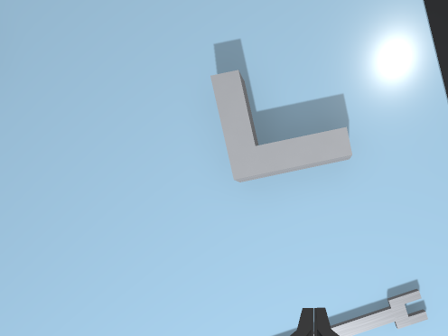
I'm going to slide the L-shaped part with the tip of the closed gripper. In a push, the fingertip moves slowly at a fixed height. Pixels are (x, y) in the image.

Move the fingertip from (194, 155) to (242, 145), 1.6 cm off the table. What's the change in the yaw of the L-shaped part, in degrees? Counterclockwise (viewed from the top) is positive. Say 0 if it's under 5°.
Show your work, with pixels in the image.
In the image, it goes mostly right.
The center of mass is at (270, 140).
The push's line passes through the center of mass.
Pushing right, through the center of mass, slides it with almost no turn.
Answer: 0
